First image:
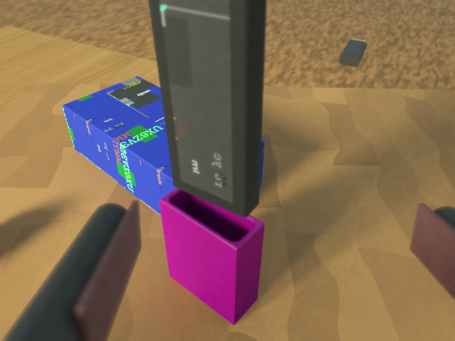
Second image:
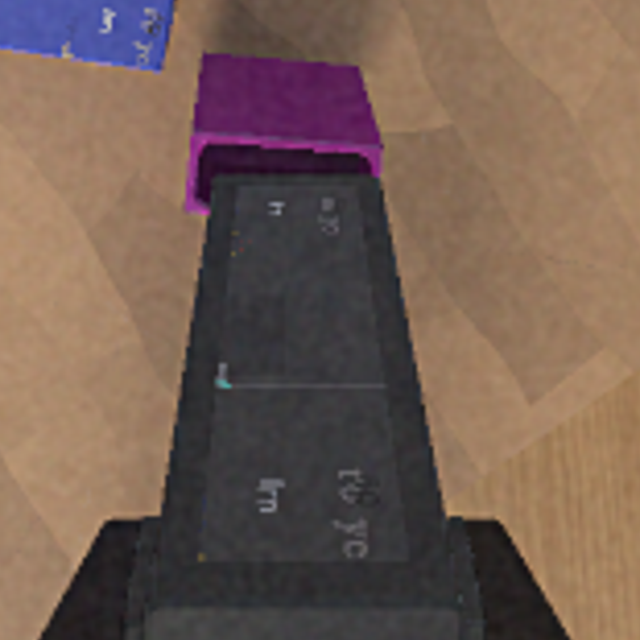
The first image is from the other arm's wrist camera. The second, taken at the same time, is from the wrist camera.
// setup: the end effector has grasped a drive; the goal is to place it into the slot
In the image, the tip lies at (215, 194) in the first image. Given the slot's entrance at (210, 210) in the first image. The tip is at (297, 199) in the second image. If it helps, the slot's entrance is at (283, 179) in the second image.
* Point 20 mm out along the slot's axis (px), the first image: (209, 167)
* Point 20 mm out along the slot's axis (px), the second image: (287, 230)
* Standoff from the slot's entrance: 8.7 mm
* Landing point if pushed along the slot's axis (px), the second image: (295, 179)
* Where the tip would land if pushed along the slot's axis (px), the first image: (215, 212)

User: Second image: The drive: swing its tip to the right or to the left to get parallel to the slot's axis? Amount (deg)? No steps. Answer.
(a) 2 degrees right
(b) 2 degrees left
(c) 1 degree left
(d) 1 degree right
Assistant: b

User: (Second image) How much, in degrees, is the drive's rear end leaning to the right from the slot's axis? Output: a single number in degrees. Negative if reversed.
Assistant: -2

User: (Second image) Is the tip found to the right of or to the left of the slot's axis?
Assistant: Right

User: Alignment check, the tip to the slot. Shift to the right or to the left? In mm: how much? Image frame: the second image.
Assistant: Left, 2.1 mm

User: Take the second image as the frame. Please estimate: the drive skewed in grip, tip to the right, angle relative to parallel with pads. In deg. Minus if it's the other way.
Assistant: 0

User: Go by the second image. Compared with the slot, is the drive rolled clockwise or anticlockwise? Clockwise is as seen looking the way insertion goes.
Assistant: Anticlockwise

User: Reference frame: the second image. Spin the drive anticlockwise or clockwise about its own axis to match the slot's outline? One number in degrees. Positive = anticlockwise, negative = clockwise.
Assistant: -6

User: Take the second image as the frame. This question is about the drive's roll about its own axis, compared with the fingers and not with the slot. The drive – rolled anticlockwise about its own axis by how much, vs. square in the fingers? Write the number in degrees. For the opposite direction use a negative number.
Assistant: 0

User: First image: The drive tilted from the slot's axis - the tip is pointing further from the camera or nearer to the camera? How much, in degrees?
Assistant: Nearer, 1 degree
